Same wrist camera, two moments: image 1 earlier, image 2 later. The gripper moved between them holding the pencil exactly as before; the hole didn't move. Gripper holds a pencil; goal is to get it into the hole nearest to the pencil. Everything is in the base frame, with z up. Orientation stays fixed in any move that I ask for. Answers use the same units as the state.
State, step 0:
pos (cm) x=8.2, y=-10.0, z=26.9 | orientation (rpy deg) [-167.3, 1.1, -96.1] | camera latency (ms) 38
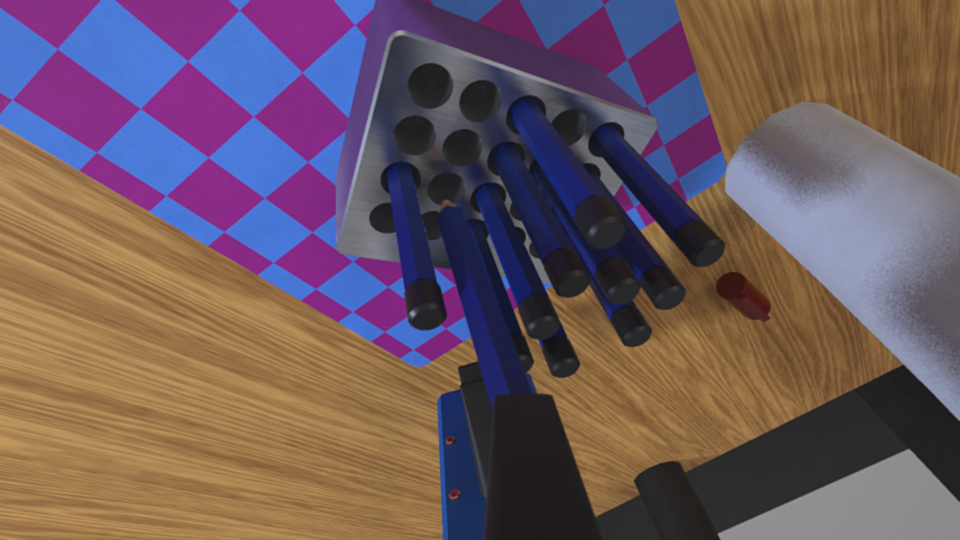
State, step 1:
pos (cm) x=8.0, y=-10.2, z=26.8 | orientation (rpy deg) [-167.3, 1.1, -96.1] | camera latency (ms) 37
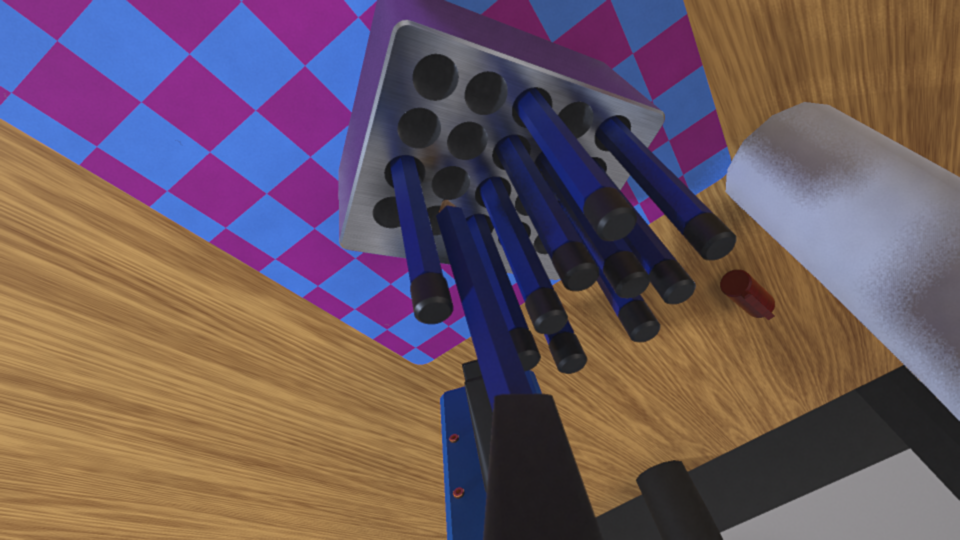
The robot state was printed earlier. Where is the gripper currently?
x=8.0, y=-10.2, z=26.8

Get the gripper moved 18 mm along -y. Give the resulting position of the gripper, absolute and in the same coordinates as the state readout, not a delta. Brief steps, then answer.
Now at x=8.0, y=-10.2, z=26.8
Move by x=0.0, y=-1.8, z=0.0
x: 8.0 + 0.0 = 8.0
y: -10.2 - 1.8 = -12.0
z: 26.8 + 0.0 = 26.8
Answer: x=8.0, y=-12.0, z=26.8

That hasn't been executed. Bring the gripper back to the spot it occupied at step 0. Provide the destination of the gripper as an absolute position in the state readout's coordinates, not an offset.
x=8.2, y=-10.0, z=26.9

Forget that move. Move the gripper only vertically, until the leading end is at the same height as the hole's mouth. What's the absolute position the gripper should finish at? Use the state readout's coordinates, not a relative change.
x=8.0, y=-10.2, z=25.8
